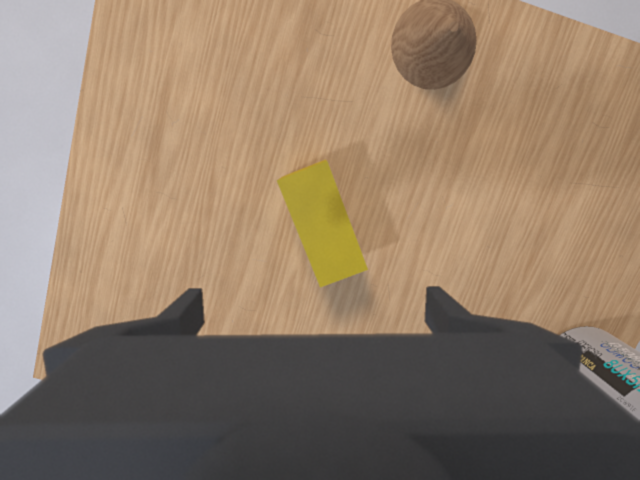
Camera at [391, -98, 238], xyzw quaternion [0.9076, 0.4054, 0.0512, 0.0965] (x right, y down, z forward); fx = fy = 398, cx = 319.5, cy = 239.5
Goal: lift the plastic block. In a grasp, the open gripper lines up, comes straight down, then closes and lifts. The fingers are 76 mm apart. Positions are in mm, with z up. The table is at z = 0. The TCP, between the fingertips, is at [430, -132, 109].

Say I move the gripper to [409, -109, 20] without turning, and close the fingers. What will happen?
It's held firmly, and lifts cleanly.

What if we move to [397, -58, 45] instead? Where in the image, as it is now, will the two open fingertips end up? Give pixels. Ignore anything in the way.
[304, 103] and [467, 103]

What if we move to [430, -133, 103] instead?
[206, 301] and [419, 299]

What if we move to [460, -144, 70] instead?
[255, 337] and [421, 335]

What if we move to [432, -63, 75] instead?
[351, 169] and [538, 169]

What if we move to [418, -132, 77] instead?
[204, 257] and [387, 256]

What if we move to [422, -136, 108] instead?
[178, 296] and [399, 294]

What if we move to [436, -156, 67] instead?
[200, 314] and [367, 313]
